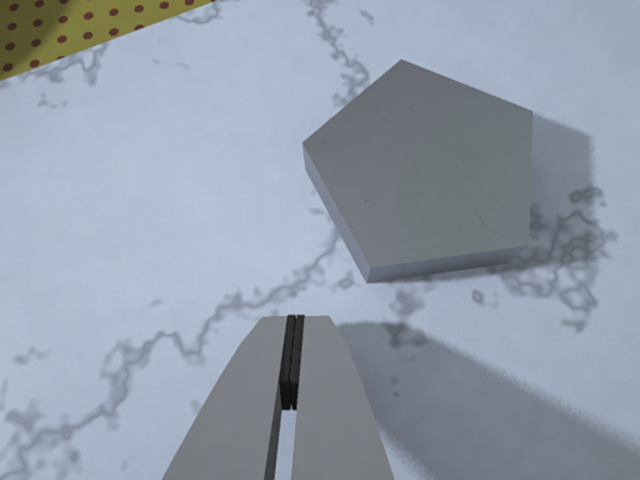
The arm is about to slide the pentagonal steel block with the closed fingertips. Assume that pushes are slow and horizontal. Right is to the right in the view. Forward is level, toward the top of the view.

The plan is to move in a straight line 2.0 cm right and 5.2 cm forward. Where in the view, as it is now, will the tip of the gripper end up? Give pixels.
(365, 158)

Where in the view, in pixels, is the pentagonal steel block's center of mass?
(421, 173)

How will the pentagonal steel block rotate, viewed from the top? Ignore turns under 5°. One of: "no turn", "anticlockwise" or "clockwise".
clockwise
